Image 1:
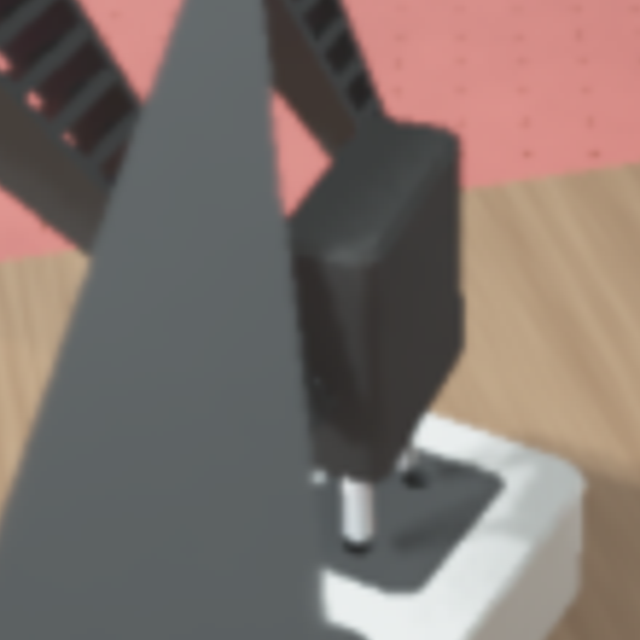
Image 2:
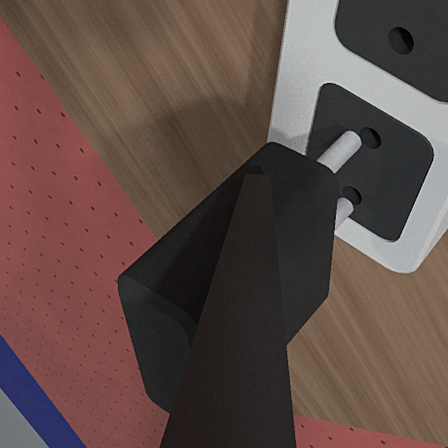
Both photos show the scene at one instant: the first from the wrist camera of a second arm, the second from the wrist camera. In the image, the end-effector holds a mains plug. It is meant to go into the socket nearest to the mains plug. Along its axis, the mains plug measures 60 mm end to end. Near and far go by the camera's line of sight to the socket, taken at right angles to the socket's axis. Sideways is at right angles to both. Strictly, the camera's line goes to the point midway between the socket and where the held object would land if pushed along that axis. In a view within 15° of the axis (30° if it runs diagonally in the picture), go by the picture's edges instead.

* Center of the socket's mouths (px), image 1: (388, 511)
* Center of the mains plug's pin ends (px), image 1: (382, 496)
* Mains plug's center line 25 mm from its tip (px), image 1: (377, 374)
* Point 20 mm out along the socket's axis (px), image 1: (386, 415)
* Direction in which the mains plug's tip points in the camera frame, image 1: [0.04, 0.81, 0.59]
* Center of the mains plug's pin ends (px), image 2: (349, 173)
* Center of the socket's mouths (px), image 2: (360, 168)
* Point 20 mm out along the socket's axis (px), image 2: (310, 222)
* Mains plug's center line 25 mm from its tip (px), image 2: (283, 242)
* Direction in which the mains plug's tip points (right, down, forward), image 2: [0.56, -0.63, 0.53]
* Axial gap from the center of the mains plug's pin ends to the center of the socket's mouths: 5 mm
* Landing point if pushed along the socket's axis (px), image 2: (362, 159)
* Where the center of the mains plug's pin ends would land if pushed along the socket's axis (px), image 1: (383, 520)

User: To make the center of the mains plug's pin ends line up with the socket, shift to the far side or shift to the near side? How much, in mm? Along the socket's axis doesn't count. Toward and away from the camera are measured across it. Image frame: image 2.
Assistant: Far side, 2 mm

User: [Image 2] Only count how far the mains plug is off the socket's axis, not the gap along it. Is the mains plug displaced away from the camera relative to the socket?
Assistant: No

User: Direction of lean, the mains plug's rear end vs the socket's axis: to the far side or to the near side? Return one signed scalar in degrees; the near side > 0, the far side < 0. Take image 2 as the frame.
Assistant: 1

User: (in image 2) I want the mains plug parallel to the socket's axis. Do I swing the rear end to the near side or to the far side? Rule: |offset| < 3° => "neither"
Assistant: neither

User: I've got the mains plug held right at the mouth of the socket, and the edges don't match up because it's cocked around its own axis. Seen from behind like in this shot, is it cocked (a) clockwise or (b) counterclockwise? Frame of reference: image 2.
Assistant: b

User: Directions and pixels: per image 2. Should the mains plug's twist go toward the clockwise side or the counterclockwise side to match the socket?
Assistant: clockwise

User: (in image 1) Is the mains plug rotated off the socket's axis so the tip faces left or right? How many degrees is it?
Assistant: 0°
